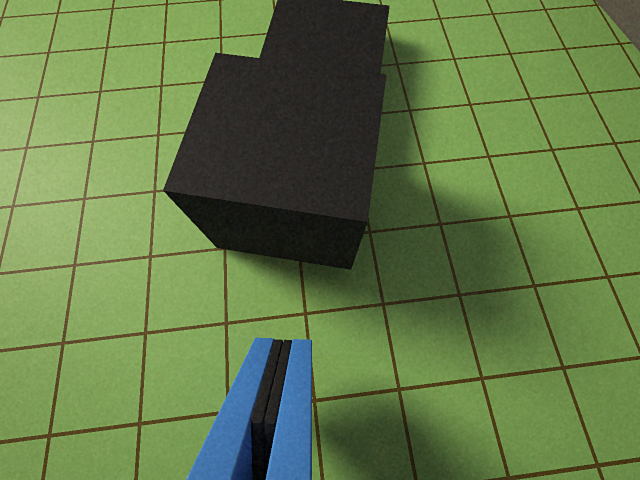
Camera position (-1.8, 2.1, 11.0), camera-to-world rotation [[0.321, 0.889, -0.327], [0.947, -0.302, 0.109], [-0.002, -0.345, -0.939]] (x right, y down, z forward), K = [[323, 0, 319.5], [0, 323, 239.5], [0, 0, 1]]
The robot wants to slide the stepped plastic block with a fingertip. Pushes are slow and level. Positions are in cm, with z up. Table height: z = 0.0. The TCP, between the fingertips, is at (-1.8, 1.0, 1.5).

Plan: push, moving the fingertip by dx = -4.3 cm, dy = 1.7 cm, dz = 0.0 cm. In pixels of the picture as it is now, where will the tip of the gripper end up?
(296, 217)

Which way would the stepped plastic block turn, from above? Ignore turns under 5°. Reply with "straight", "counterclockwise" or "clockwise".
straight

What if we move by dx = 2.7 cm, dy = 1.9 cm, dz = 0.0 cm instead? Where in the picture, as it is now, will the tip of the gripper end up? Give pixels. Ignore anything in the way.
(387, 457)

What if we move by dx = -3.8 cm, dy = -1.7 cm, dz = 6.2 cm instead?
(11, 128)

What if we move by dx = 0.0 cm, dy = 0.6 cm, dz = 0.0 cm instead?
(303, 365)
